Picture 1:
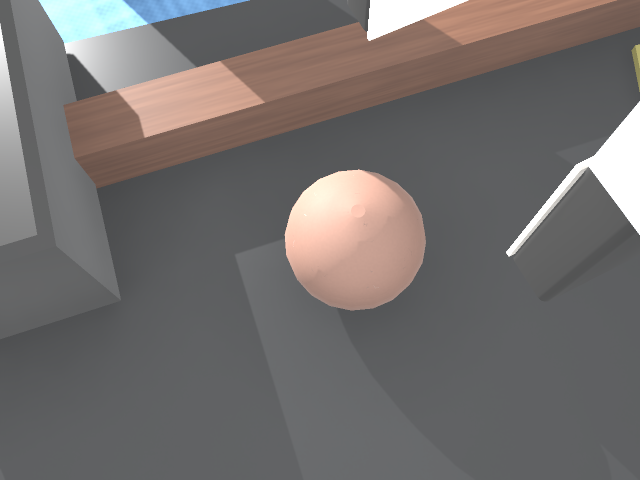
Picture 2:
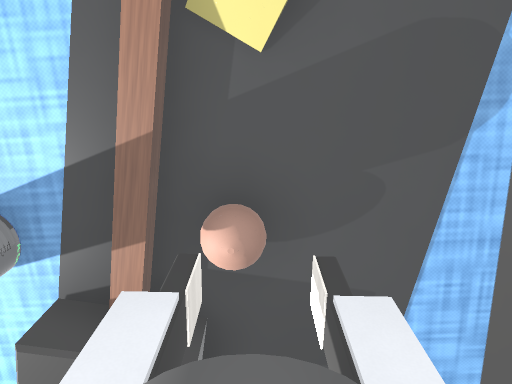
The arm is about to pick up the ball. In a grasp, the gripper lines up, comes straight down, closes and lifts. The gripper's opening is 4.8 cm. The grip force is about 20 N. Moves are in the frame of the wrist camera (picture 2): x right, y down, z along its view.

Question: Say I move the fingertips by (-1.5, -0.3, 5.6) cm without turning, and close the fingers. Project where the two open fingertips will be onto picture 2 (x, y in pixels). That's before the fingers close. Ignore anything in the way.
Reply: (189, 249) and (271, 251)

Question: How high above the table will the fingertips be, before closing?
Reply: 4.7 cm

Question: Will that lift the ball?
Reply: No

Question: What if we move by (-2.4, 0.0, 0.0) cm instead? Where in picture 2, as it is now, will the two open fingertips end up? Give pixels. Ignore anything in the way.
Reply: (146, 277) and (256, 279)

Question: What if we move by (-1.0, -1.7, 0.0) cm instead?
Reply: (178, 237) and (288, 239)

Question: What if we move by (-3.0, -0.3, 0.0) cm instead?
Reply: (133, 270) and (243, 273)

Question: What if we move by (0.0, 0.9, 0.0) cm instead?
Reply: (201, 297) and (311, 300)

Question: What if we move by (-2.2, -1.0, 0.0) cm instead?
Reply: (151, 254) and (261, 256)

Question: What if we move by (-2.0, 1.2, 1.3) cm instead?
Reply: (164, 296) and (265, 299)

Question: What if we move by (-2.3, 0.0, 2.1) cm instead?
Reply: (160, 267) and (257, 269)
